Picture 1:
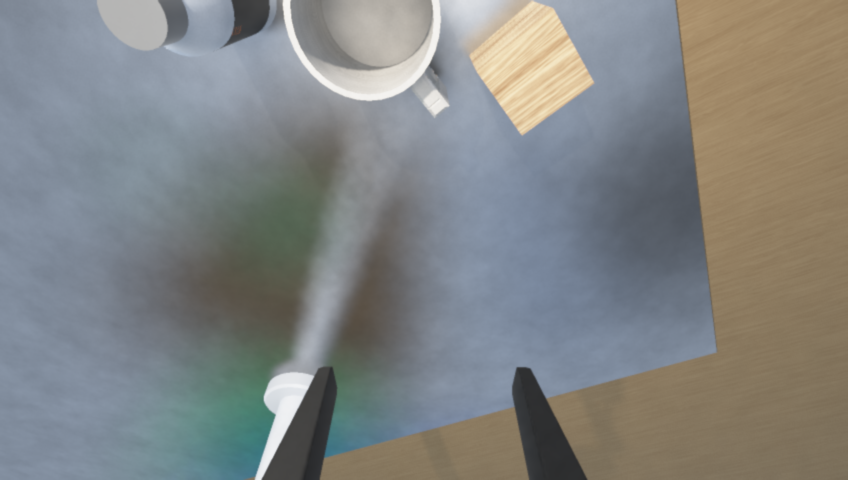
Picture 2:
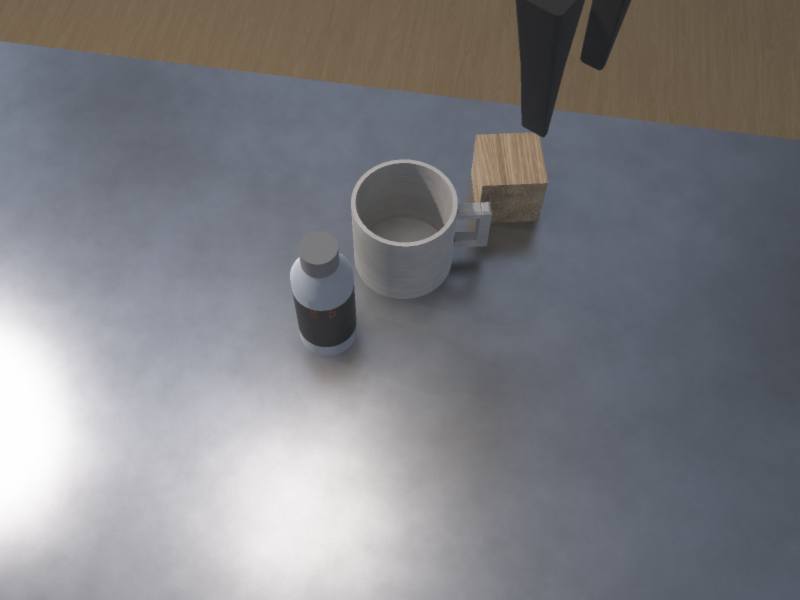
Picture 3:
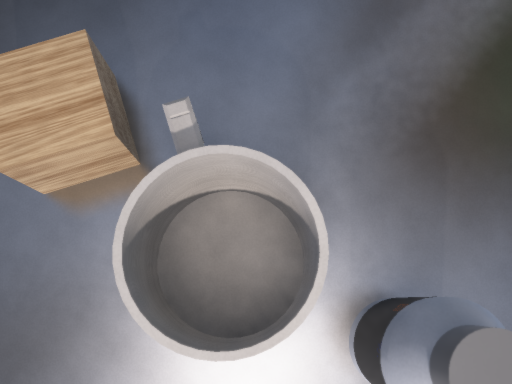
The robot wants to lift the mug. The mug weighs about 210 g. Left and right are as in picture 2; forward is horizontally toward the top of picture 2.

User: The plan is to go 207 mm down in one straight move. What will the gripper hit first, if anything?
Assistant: Nothing
